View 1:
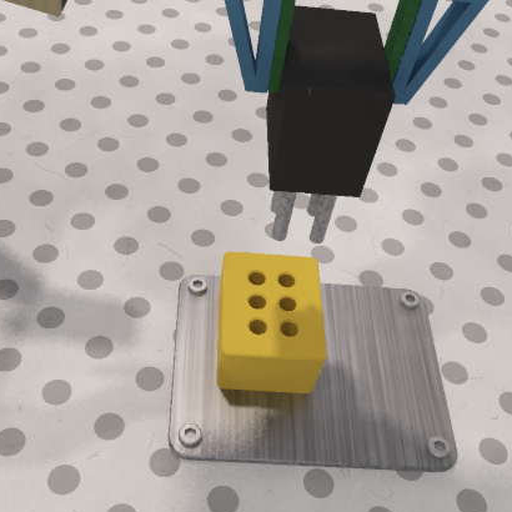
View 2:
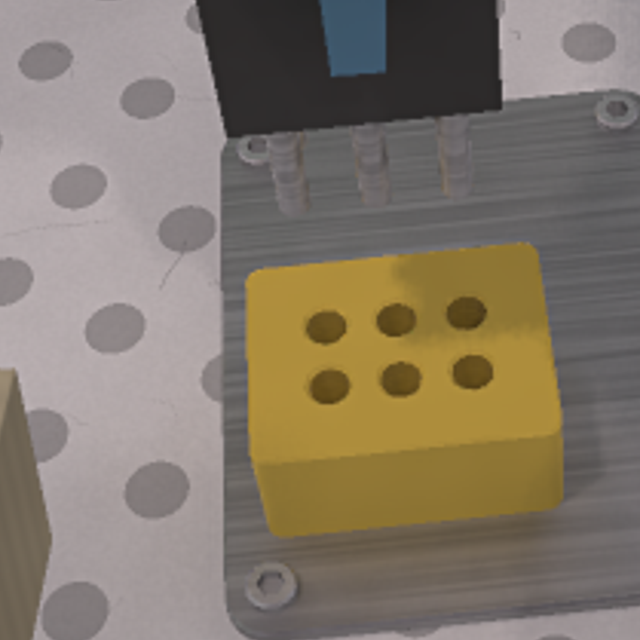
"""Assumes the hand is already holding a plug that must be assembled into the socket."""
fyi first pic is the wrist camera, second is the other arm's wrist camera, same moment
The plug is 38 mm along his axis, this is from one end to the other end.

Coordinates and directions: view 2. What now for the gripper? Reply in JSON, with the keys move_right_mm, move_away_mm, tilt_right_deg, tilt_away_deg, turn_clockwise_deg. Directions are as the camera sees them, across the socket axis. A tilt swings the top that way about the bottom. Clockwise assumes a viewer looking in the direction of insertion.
{"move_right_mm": 0.1, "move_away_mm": 0.0, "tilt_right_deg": 0, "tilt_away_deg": 0, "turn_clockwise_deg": 0}
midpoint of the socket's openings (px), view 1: [272, 302]
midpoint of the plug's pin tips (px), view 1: [295, 210]
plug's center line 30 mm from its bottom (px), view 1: [326, 86]
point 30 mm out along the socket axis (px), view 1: [293, 218]
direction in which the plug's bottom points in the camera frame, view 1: [-0.09, 0.57, 0.82]
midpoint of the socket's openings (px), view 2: [398, 347]
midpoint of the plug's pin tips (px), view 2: [374, 164]
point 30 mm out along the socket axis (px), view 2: [376, 180]
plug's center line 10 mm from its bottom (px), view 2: [365, 98]
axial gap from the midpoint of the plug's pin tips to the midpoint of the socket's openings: 32.5 mm
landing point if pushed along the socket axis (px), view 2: [397, 347]
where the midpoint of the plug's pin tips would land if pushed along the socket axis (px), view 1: [272, 301]
